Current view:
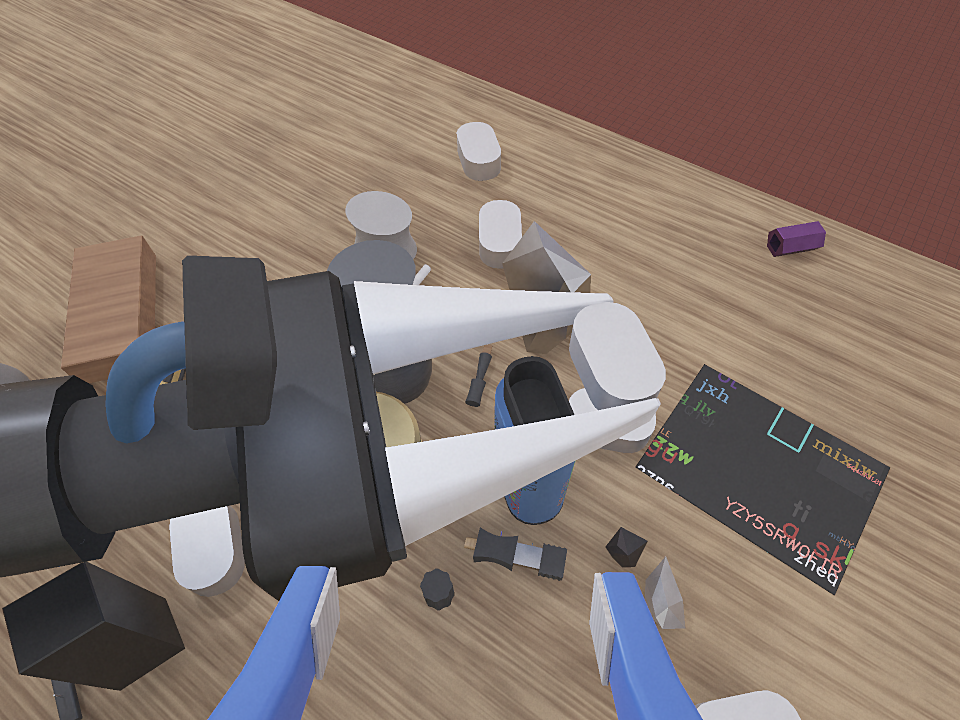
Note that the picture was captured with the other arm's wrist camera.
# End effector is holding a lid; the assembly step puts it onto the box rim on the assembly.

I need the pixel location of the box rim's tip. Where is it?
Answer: (539, 398)
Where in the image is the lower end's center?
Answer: (611, 370)
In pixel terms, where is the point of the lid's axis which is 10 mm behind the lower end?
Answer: (615, 357)
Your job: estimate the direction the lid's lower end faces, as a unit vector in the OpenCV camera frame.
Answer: [0.01, 0.55, 0.83]
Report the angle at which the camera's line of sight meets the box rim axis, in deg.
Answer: 29
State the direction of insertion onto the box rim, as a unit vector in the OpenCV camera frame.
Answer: [0.01, 0.54, 0.84]
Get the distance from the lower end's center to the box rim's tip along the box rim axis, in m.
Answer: 0.0018
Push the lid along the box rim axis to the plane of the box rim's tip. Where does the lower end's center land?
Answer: (610, 372)
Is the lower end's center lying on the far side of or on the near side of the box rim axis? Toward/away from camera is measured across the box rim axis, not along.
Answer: far side
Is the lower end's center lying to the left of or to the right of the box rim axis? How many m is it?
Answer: 0.0277 m right
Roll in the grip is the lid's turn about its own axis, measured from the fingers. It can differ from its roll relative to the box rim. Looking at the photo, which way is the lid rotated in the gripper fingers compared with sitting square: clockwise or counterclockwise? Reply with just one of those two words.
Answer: counterclockwise
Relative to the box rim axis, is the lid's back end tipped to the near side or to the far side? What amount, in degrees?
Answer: 1° to the far side
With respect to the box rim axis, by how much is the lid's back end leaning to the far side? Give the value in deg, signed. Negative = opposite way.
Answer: 1
